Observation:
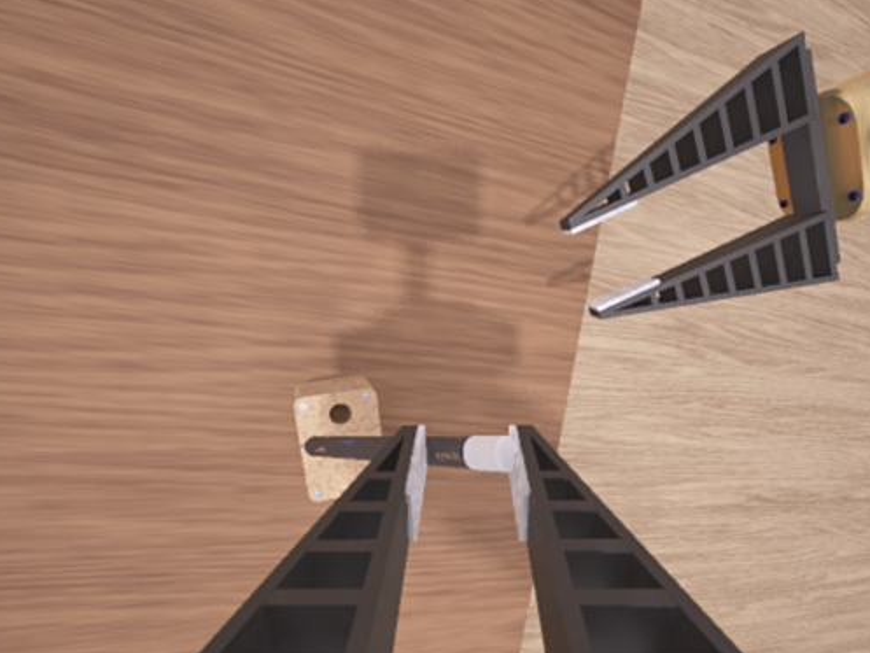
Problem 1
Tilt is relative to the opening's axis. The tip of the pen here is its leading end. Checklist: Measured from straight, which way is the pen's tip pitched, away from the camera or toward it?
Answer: The tip is pitched 13.9° away from the camera.
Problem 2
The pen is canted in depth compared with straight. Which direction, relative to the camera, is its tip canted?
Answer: Away from the camera
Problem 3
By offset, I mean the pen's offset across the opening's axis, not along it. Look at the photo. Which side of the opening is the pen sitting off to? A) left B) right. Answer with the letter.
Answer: A
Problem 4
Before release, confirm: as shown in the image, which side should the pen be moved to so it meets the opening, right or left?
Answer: Right
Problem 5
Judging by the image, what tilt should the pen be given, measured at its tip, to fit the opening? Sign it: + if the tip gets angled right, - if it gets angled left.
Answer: 24.5°
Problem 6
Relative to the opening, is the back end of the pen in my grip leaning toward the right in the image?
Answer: Yes
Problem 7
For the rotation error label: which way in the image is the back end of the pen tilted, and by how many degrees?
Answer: Right, 24.5°
